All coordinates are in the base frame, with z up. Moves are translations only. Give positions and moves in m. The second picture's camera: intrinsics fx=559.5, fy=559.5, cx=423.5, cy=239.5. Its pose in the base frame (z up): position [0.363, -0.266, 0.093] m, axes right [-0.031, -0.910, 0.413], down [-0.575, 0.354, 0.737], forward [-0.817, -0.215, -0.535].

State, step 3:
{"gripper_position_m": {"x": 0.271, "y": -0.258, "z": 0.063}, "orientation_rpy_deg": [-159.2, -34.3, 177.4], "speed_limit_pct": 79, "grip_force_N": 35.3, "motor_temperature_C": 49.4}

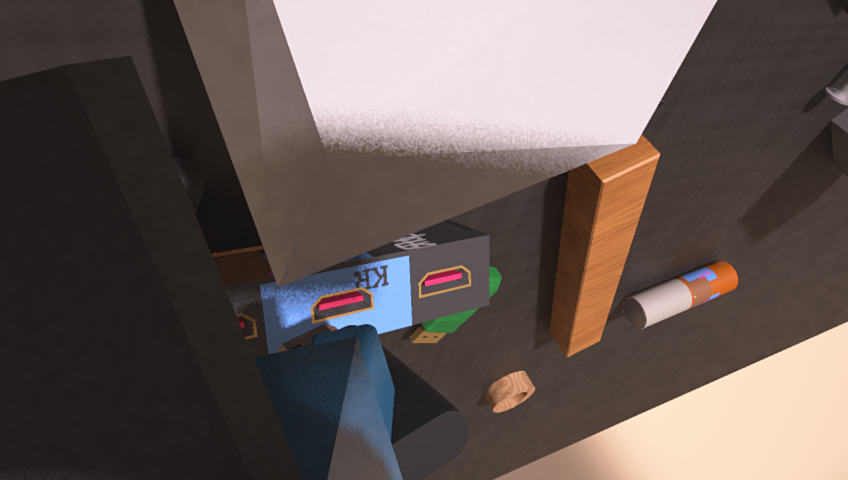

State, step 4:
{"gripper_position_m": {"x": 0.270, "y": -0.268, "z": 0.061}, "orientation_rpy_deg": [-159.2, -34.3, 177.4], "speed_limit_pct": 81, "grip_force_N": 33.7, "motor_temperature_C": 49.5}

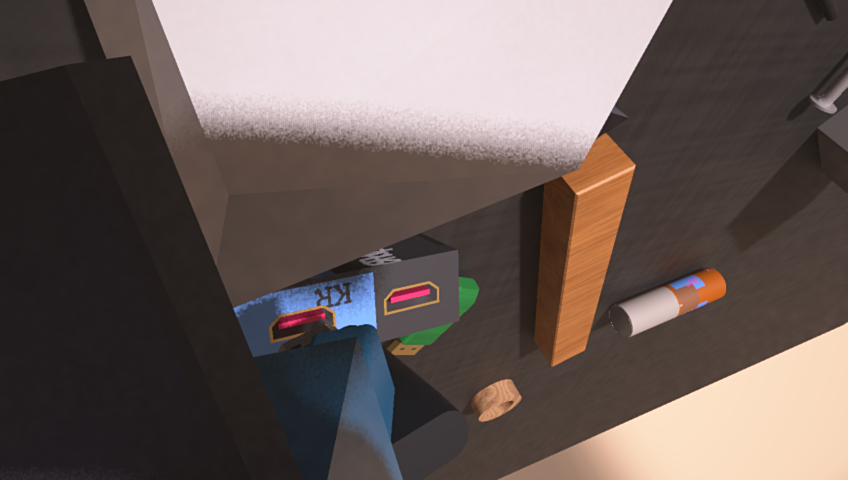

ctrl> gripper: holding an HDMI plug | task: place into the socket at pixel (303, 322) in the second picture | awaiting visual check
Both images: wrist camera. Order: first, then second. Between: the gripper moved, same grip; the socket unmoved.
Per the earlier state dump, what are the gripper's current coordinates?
{"x": 0.270, "y": -0.268, "z": 0.061}
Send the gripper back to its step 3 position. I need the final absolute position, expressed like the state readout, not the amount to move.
{"x": 0.271, "y": -0.258, "z": 0.063}
